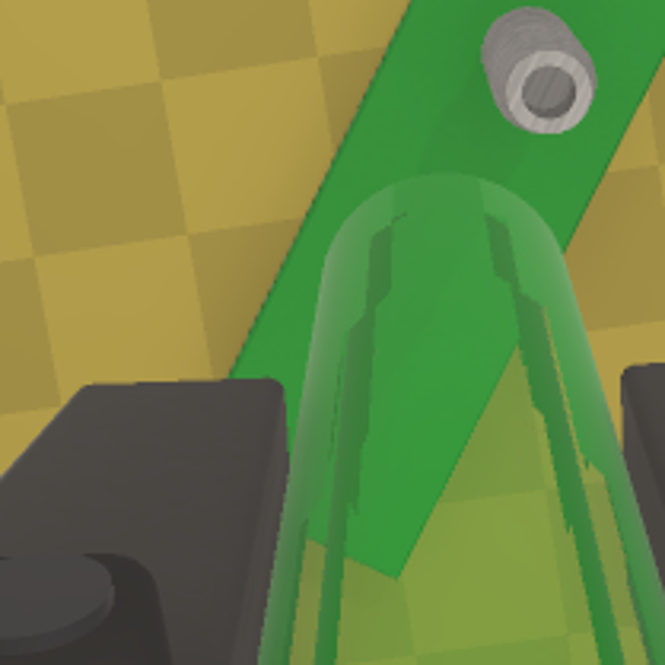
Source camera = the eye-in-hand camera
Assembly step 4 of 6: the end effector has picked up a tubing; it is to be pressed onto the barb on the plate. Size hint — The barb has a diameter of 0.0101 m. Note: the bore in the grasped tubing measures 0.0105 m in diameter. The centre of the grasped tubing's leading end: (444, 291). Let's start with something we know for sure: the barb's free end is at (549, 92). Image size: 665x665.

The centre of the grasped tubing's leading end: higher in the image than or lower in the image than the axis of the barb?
Lower
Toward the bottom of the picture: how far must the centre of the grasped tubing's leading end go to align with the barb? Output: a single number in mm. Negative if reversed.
-1.6
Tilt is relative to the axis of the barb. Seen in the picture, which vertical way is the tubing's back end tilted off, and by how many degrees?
Down, 2°
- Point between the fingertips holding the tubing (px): (456, 486)
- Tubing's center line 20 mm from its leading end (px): (453, 441)
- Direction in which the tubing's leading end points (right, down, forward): [0.04, -0.16, 0.99]
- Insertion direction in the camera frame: [0.03, -0.12, 0.99]
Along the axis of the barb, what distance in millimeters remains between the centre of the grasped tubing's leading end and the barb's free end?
Can't tell exactly when looking along the axis: probably 44 to 59 mm. A look from the side would settle it.
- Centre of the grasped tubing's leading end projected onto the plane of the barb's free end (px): (428, 109)
